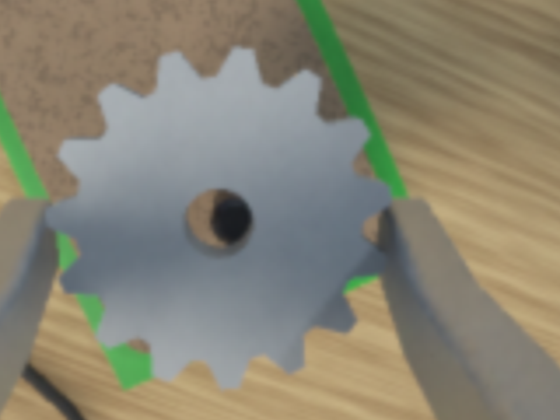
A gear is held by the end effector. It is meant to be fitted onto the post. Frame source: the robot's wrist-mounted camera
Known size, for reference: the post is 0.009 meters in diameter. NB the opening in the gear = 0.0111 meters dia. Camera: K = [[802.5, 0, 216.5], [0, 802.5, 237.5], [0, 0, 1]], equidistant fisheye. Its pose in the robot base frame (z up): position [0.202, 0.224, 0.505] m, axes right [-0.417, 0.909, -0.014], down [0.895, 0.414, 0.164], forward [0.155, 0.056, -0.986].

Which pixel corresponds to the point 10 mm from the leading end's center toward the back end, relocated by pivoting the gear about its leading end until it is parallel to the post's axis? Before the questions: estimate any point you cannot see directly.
[219, 222]
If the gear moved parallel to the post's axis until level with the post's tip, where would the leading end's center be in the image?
[220, 207]
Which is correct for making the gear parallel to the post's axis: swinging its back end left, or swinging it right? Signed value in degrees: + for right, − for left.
1
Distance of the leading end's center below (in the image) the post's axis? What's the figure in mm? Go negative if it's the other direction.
-2.8
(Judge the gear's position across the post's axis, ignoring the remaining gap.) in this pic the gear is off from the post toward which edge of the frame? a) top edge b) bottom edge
a
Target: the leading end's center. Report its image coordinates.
[220, 214]
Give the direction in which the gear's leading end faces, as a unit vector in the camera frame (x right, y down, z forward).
[0.03, -0.18, 0.98]
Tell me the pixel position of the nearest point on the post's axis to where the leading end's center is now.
[235, 230]
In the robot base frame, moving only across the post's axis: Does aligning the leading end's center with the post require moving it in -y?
no
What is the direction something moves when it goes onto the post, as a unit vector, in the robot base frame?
[0.00, 0.00, -1.00]
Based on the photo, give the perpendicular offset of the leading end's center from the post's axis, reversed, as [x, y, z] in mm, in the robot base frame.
[1.5, 3.6, 0.0]
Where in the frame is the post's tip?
[235, 223]
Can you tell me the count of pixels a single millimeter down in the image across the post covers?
5.5
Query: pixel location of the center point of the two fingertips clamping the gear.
[216, 235]
